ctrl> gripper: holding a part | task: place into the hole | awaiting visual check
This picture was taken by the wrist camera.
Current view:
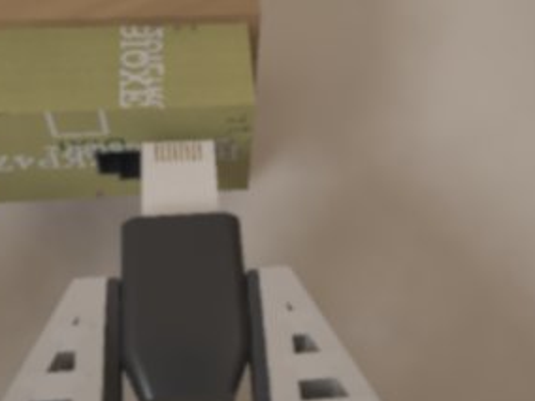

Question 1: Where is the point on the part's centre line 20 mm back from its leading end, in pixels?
x=182, y=262

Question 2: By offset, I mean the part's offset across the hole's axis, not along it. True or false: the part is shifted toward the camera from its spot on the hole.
True

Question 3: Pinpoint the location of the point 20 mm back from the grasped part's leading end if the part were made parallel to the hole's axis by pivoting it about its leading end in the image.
x=181, y=262

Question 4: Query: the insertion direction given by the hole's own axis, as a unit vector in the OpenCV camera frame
[-0.10, -0.84, 0.54]

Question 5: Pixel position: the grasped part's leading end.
x=178, y=151

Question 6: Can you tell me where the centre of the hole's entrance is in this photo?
x=133, y=161

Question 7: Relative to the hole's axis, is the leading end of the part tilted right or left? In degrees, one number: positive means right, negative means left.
0

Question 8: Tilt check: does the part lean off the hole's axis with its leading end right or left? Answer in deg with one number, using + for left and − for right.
0

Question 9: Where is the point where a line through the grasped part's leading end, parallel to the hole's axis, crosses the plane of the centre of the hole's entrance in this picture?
x=177, y=141

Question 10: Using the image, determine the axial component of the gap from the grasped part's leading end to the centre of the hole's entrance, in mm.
2

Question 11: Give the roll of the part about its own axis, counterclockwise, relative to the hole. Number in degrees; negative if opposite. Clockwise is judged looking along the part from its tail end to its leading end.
-1

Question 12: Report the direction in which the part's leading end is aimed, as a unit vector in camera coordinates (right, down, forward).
[-0.11, -0.83, 0.54]
